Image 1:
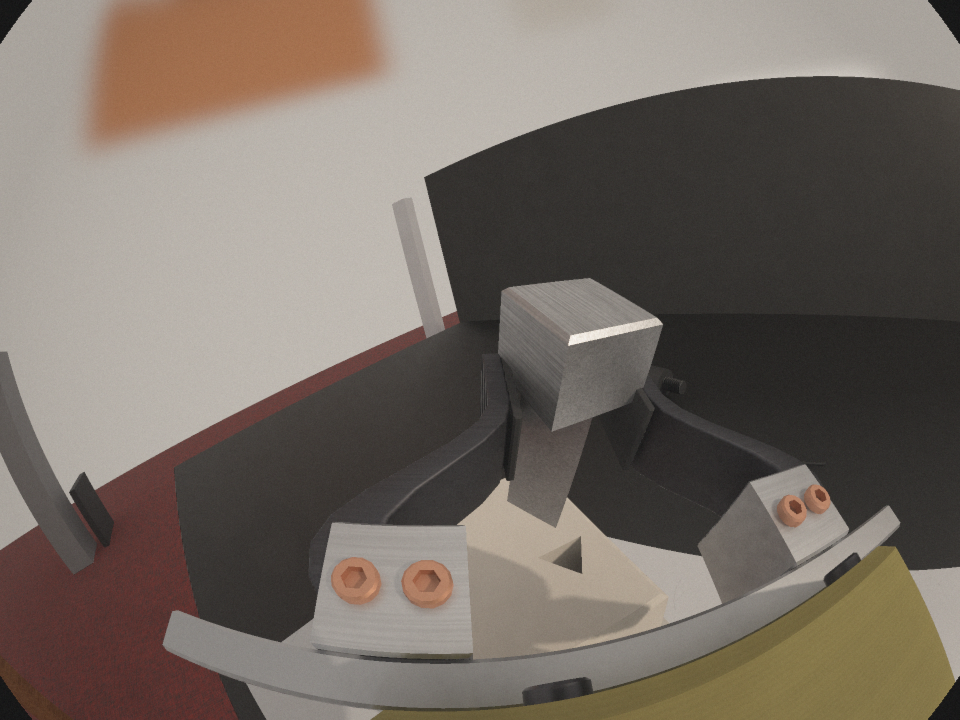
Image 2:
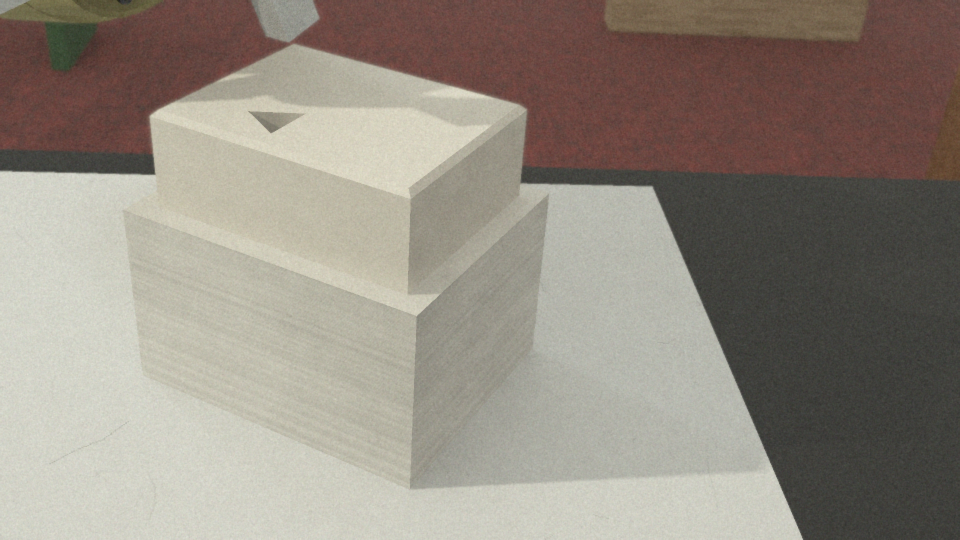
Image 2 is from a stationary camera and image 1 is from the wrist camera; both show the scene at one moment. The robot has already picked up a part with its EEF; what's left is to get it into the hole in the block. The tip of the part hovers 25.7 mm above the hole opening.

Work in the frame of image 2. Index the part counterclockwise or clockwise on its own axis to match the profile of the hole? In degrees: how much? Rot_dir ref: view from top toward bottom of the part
2° clockwise
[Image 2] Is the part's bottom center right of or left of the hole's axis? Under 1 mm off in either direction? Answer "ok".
right
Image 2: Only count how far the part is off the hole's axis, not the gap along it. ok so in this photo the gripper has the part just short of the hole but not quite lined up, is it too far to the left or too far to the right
too far to the right
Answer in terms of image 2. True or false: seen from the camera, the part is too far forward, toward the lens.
False
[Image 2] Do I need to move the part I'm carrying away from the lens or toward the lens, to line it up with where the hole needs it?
I need to move it toward the lens.
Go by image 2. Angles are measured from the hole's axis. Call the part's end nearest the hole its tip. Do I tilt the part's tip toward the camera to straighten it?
No.
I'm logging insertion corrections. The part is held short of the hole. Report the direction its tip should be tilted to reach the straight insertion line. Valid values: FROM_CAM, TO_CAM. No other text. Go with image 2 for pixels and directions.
FROM_CAM
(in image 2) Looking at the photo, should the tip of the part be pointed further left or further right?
It should be pointed further left.
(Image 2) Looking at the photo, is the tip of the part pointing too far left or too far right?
It's pointing too far right.
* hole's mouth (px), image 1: (566, 555)
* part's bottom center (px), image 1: (539, 503)
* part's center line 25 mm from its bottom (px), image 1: (553, 445)
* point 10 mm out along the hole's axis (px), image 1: (564, 536)
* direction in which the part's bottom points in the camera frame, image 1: [-0.02, 0.84, 0.55]
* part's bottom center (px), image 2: (291, 32)
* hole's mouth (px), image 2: (275, 119)
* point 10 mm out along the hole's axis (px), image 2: (273, 87)
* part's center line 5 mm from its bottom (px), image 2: (284, 15)
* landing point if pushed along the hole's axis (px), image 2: (293, 115)
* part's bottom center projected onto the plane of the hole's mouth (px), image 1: (549, 557)
